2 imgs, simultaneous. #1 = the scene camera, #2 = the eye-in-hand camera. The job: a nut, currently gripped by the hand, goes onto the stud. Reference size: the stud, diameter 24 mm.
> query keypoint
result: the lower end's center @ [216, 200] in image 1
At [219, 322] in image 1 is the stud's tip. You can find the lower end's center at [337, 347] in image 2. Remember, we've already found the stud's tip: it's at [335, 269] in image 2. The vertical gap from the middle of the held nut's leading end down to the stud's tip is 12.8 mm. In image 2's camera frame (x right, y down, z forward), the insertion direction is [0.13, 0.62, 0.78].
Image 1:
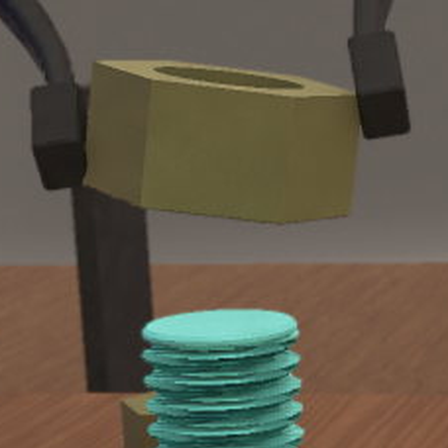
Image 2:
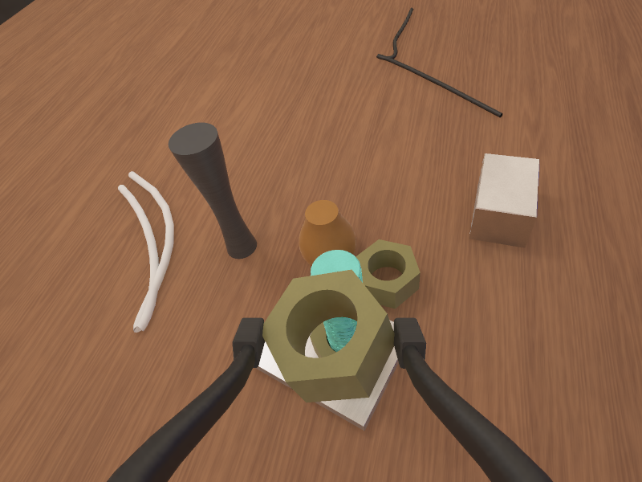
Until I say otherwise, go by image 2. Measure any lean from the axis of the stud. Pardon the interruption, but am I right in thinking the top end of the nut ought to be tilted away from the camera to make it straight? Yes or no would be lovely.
No

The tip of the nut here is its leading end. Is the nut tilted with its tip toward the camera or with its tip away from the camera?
It's tilted 1.8° with its tip toward the camera.

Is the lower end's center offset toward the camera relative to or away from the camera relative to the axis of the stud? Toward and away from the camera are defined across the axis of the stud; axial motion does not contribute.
toward

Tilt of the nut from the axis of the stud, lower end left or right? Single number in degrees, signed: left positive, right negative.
-9.1

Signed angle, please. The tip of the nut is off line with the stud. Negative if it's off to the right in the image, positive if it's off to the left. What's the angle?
-9.1°
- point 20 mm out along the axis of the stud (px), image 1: [210, 189]
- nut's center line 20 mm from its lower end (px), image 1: [228, 80]
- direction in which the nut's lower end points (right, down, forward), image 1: [-0.13, 0.96, 0.24]
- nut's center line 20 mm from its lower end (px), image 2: [321, 322]
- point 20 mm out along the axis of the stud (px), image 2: [330, 242]
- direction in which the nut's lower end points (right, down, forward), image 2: [0.29, 0.60, 0.75]
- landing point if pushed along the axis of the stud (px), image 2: [340, 361]
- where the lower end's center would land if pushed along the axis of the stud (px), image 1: [221, 276]

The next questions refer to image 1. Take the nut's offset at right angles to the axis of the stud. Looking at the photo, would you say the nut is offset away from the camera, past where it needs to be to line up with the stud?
Yes

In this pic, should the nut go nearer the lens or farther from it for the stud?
Nearer
